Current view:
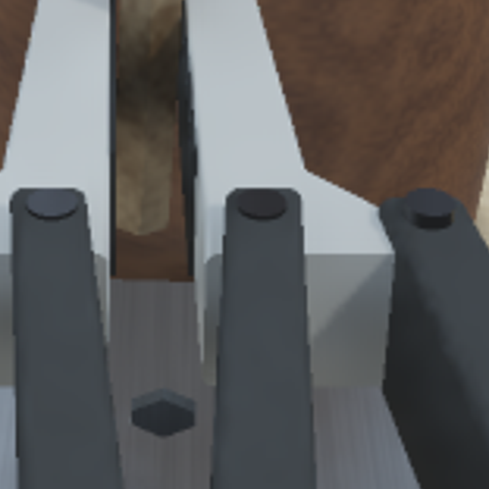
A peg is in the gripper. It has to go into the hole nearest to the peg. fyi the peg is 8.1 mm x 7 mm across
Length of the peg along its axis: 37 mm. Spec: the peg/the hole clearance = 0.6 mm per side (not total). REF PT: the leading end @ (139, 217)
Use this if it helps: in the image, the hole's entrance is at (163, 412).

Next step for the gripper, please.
Twist the peg 2° clockwise, as seen from its tail end. Move the peg 3.6 mm right and 6.6 mm towards the camera. Then slide it straight in.
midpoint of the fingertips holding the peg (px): (146, 41)
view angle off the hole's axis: 49°
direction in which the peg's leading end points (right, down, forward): [-0.04, 0.90, 0.43]
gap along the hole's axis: 25.0 mm
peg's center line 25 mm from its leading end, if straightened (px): (142, 38)
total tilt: 2°
